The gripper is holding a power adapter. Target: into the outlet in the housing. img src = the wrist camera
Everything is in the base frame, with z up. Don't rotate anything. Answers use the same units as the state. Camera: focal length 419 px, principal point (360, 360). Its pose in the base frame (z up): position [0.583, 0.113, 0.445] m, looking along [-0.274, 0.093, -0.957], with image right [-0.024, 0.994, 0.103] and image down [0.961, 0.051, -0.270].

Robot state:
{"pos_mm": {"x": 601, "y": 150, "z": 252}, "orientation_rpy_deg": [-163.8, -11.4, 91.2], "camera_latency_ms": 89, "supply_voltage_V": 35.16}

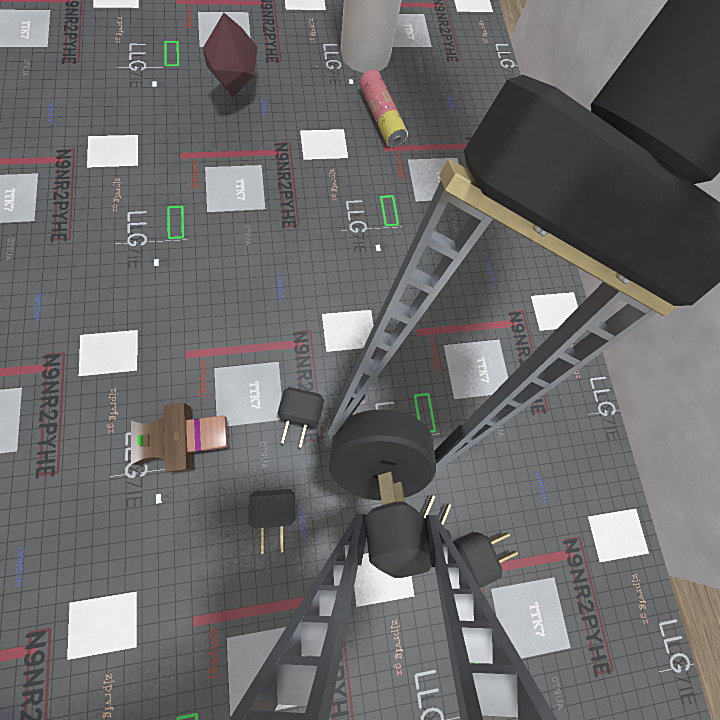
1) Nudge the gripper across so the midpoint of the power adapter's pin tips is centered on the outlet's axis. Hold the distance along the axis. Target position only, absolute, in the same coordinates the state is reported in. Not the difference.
{"x": 603, "y": 148, "z": 249}
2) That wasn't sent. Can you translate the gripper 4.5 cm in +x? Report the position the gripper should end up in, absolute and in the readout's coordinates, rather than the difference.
{"x": 646, "y": 150, "z": 252}
